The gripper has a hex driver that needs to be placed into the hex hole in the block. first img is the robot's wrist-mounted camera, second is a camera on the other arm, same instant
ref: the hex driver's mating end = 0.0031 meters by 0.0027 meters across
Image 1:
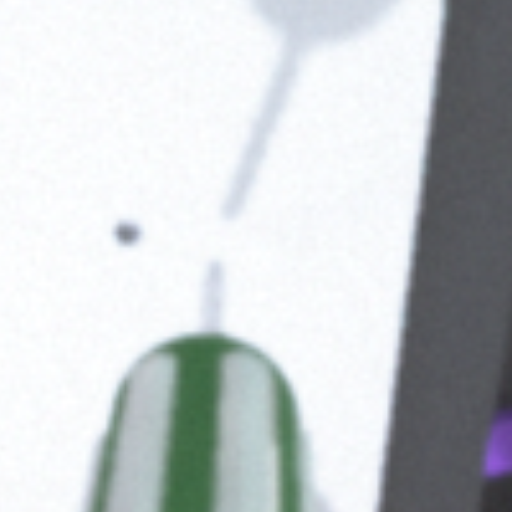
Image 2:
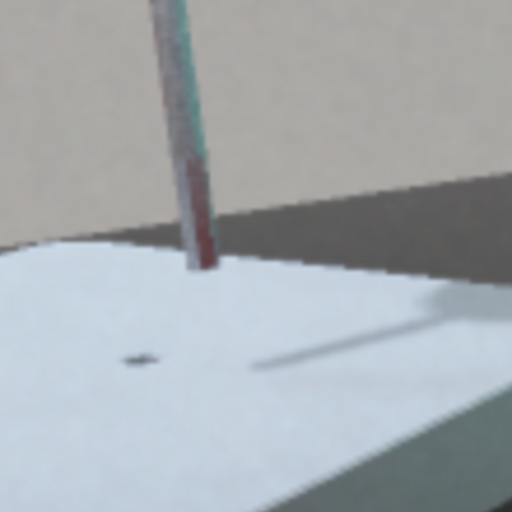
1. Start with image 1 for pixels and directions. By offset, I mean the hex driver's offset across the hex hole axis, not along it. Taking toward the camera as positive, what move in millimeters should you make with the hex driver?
4 mm

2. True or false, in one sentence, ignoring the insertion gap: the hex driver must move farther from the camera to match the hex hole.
False, it must not move farther from the camera.

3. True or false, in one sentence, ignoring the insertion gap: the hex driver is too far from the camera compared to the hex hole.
True, it is too far from the camera.

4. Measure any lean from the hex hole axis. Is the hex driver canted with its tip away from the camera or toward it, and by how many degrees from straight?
Tip away from the camera, 7°

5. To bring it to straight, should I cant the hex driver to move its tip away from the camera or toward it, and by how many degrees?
Tip toward the camera, 7°

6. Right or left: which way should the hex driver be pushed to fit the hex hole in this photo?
It should be pushed to the left.

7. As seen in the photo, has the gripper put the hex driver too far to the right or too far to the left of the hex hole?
It has put it too far to the right.

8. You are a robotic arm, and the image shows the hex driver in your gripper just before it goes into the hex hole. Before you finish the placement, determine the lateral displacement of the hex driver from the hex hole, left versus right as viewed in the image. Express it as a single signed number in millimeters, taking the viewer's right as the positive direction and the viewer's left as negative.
+9 mm

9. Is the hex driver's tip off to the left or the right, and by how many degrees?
The right, 6°

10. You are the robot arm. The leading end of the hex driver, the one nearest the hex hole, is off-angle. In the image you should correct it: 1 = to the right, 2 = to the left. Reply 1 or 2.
2
